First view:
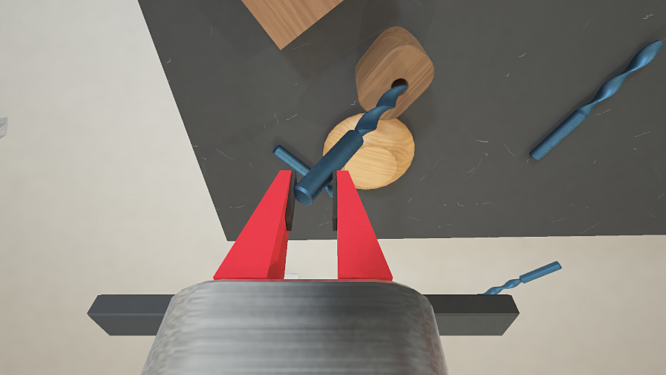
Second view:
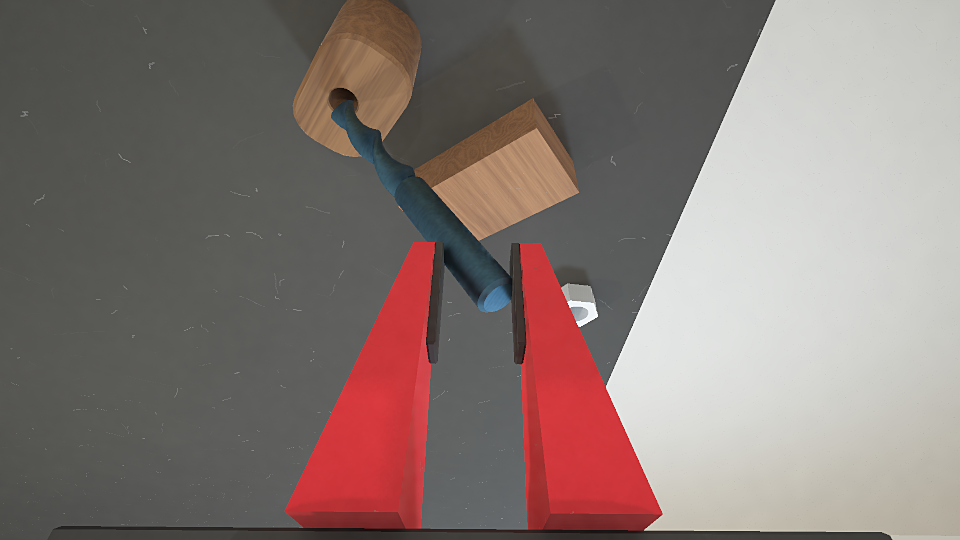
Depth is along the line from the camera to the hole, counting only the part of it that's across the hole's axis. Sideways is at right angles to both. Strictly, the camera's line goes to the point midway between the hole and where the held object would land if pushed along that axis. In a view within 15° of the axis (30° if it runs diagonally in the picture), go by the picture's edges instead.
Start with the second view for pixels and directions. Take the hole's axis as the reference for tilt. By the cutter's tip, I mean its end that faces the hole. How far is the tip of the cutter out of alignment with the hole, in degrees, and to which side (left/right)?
25 degrees, left

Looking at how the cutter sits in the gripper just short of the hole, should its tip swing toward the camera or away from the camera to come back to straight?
Its tip should swing 20° toward the camera.

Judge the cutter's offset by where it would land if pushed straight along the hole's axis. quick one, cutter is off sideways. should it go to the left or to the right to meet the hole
to the left

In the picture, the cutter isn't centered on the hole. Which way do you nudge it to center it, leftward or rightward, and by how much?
Leftward, 1 mm
